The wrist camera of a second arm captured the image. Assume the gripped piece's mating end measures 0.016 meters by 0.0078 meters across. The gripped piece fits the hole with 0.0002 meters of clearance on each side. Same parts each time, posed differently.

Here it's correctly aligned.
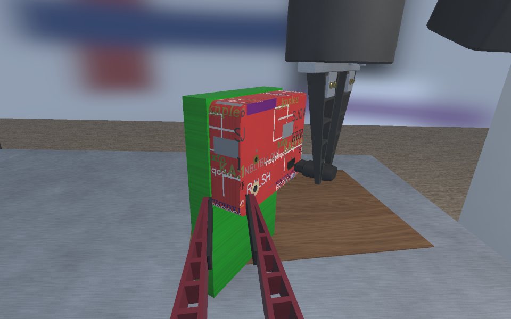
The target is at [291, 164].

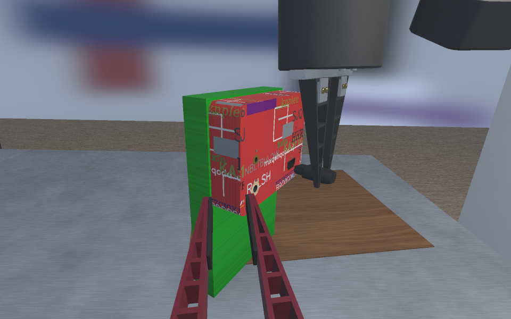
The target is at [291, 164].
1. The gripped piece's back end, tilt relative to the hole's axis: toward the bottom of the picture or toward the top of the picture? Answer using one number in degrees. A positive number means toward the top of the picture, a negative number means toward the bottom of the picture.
-1.4

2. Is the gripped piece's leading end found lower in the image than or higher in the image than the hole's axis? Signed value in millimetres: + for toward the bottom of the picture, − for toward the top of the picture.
2.8

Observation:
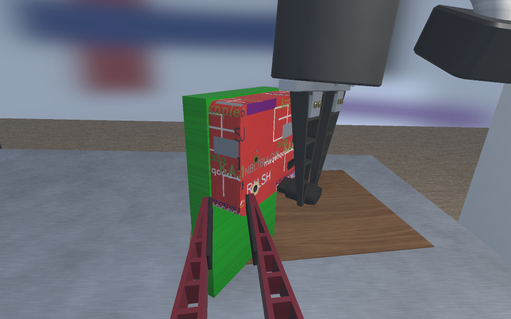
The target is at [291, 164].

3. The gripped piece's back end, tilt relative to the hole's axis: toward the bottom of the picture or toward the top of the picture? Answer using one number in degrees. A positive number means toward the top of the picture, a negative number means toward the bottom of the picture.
-1.5

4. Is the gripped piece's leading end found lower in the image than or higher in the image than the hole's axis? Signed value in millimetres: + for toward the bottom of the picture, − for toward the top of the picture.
20.9

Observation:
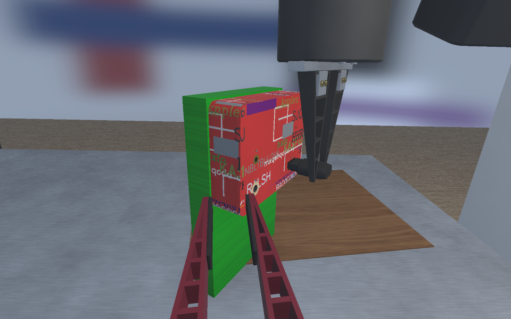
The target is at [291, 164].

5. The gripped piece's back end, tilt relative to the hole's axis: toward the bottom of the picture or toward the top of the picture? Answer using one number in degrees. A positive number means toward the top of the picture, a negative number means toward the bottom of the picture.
1.2

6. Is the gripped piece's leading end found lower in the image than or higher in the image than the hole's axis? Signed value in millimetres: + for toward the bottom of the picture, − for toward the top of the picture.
0.0
